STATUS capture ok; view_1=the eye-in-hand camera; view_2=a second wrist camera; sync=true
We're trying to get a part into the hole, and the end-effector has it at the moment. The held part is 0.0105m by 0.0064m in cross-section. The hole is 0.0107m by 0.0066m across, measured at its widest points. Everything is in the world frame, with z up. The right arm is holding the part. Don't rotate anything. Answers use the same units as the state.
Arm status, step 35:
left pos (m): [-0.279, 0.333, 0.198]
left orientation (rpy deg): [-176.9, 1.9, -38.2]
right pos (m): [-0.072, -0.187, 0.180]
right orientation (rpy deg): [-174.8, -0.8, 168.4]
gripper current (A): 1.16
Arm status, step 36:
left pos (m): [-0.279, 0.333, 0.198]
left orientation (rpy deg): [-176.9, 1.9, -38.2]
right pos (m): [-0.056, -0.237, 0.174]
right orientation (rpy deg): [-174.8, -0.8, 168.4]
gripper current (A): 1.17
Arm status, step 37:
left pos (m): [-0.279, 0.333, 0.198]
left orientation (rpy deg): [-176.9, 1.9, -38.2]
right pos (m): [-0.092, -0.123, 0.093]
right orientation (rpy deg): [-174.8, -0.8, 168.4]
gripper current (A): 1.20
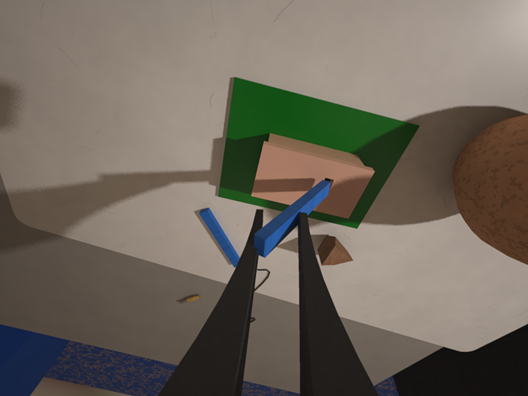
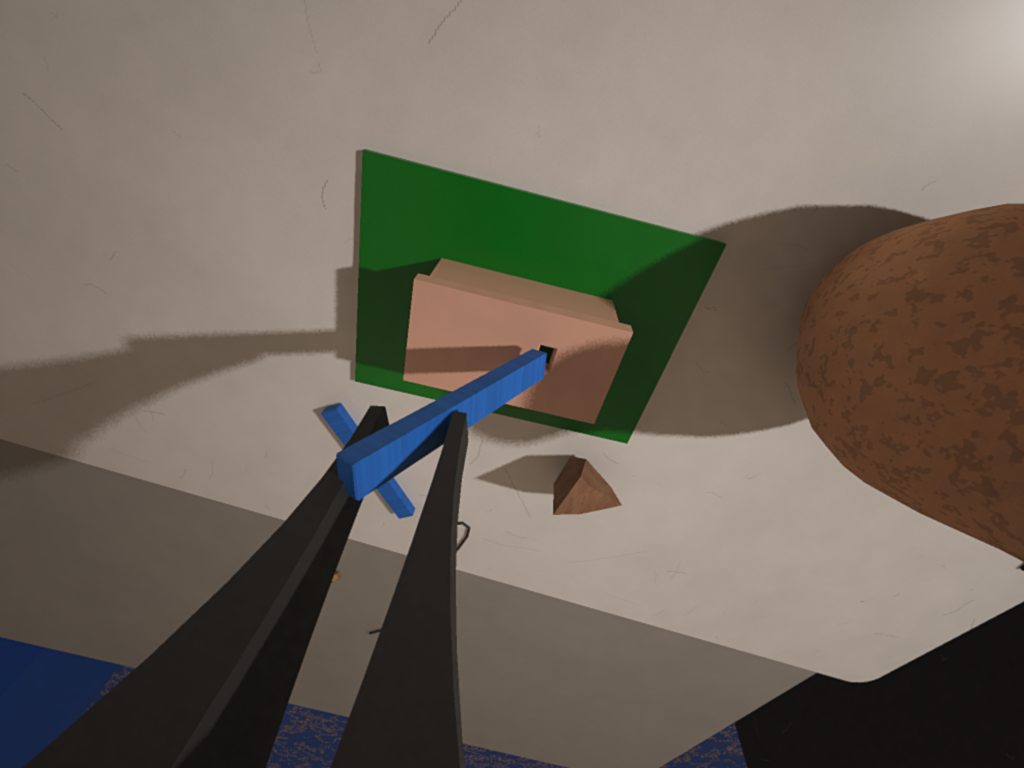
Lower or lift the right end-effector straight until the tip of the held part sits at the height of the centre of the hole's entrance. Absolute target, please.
[-0.092, -0.123, 0.086]
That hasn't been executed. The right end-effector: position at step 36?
[-0.056, -0.237, 0.174]
